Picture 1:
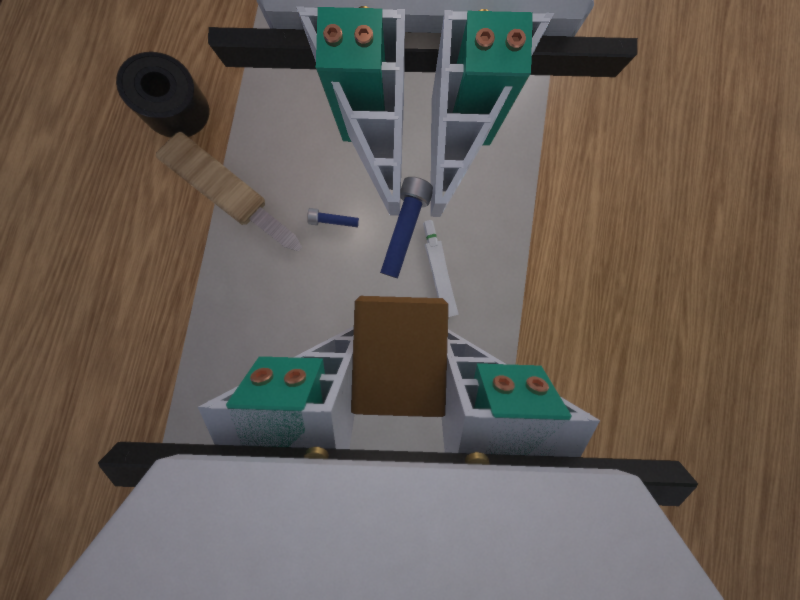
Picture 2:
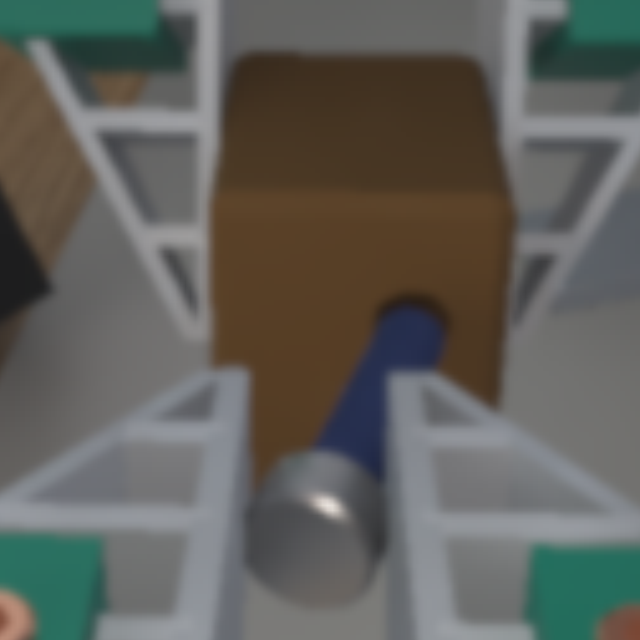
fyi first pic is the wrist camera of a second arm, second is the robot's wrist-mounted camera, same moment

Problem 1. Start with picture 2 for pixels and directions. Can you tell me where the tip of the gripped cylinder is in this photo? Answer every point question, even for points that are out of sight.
[411, 338]
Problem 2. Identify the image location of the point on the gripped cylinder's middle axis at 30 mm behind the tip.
[312, 539]
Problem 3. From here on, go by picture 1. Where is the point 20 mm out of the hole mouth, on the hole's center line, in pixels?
[388, 239]
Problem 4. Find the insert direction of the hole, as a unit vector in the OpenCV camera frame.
[-0.03, 1.00, -0.01]
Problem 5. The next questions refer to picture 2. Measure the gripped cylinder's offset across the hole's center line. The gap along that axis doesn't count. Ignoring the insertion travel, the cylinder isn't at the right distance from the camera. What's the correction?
Move it farther from the camera.
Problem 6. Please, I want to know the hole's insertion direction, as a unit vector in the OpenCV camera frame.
[0.02, -0.49, 0.87]
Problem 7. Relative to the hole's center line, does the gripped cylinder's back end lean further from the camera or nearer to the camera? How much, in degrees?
nearer, 4.5°
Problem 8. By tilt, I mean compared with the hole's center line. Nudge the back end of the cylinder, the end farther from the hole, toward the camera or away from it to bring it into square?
Away from it
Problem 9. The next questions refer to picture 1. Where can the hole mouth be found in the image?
[386, 297]
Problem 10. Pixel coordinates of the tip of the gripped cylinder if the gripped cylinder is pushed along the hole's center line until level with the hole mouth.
[388, 297]
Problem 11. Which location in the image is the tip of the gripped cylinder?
[388, 275]
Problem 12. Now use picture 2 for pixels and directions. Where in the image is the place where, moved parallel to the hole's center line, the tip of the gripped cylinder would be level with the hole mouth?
[407, 296]
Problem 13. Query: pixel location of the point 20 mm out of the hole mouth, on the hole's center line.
[423, 457]
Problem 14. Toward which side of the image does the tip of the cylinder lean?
Right
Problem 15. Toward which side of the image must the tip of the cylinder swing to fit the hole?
Left
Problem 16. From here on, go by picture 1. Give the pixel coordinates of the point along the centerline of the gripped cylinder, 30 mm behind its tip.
[417, 189]
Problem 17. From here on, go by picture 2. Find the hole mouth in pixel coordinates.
[412, 327]
